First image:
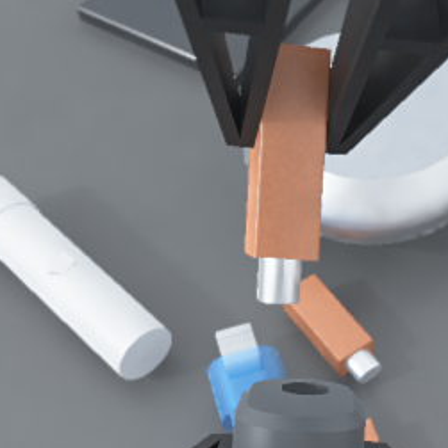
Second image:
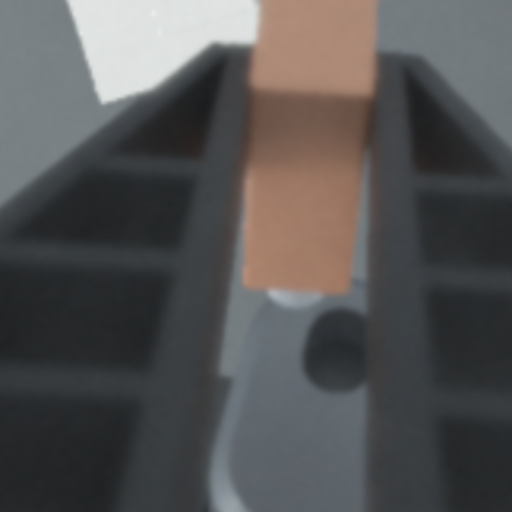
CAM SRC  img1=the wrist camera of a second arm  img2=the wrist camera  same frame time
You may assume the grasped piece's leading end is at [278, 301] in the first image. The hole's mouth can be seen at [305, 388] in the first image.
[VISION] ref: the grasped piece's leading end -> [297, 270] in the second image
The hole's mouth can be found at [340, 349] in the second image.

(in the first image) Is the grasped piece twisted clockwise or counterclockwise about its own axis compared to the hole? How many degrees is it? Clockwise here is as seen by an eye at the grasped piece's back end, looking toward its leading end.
Counterclockwise, 10°

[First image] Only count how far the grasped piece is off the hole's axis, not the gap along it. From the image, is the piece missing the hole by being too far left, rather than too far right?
Yes

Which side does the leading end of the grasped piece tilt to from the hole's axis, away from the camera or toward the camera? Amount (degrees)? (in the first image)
0°

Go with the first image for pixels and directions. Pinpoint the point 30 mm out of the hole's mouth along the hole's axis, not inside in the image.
[319, 171]

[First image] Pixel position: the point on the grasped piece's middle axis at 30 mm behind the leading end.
[290, 78]

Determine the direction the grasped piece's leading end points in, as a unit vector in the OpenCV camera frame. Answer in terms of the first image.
[-0.07, 0.99, 0.11]

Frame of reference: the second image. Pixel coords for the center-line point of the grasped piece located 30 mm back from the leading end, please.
[313, 59]

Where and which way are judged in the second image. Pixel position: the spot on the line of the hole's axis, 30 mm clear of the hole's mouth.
[362, 165]

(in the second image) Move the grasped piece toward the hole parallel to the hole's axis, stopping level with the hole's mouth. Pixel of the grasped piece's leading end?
[292, 337]

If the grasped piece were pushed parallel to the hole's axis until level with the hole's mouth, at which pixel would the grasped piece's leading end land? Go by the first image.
[273, 386]

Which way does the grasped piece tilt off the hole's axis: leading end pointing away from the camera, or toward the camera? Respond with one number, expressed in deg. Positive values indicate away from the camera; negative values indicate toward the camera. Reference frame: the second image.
0
